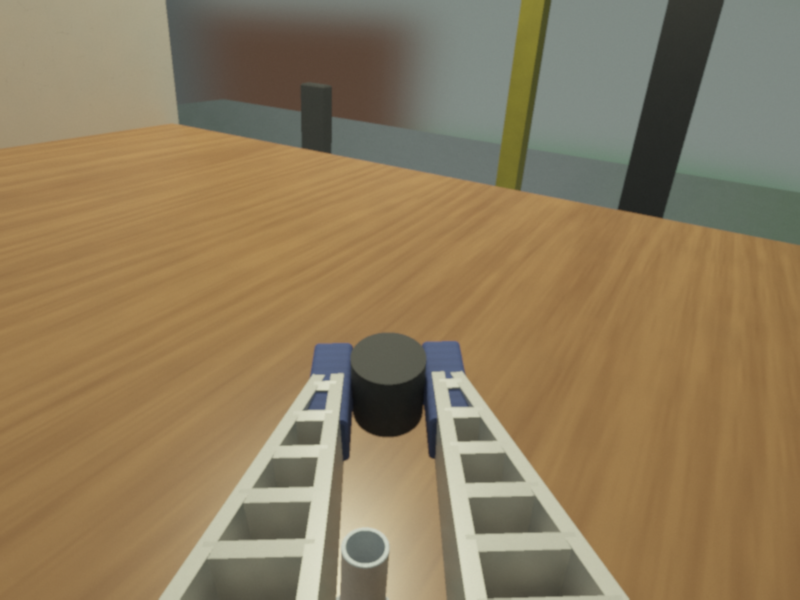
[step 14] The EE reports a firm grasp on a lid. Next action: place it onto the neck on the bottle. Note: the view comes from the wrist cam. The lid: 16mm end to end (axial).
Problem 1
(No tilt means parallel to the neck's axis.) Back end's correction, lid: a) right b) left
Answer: a
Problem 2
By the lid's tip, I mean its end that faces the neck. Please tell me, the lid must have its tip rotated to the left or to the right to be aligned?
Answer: To the left.
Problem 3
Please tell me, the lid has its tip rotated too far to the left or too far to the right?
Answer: Too far to the right.
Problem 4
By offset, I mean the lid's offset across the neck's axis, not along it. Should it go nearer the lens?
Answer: Yes
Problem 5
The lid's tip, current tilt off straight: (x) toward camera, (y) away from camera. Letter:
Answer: y
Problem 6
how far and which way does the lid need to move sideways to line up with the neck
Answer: 3 mm left
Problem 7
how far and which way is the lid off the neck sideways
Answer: 3 mm right
